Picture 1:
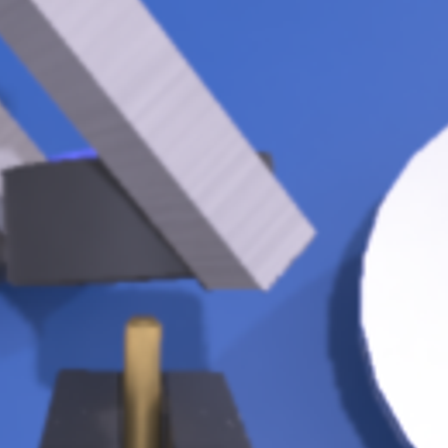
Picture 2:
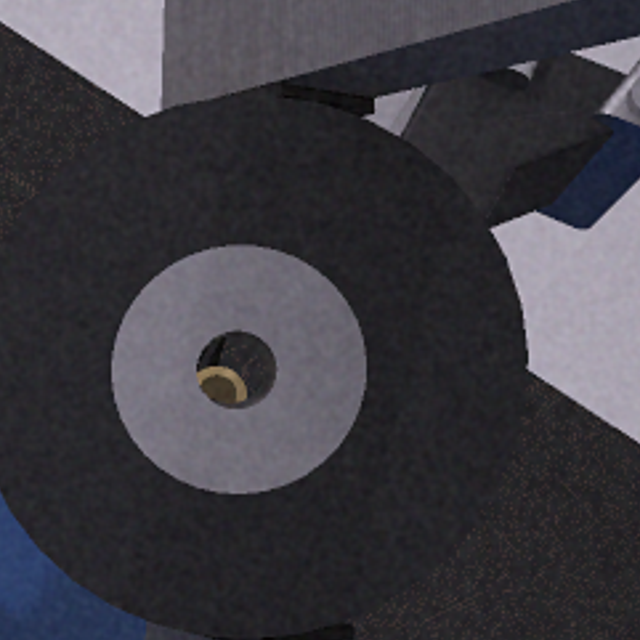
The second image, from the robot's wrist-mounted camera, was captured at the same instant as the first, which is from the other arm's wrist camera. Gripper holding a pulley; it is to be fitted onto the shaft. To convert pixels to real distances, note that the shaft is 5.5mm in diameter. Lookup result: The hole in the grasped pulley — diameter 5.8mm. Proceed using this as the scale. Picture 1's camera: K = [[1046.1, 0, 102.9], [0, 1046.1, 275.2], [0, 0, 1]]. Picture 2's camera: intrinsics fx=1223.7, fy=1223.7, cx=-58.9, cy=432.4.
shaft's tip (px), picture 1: [143, 317]
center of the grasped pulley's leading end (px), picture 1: [142, 276]
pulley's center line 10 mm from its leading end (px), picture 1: [138, 210]
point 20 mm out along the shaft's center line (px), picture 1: [146, 186]
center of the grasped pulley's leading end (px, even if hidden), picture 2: [229, 370]
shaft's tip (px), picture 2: [216, 394]
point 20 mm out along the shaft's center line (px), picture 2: [222, 356]
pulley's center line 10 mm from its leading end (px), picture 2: [233, 370]
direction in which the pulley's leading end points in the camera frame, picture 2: [0.20, -0.05, 0.98]
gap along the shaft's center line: 7 mm
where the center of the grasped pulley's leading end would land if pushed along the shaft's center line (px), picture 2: [227, 381]
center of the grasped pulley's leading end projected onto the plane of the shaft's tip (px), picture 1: [141, 319]

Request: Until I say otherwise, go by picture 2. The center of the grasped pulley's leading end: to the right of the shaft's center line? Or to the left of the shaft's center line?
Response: right

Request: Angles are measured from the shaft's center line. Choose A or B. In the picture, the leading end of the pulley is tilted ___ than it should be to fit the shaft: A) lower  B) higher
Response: B

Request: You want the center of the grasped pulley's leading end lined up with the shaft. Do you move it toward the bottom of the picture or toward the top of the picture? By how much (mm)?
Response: 1 mm down

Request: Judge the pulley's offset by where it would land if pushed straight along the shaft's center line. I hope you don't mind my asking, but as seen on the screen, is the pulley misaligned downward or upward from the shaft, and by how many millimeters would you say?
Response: Upward, 1 mm
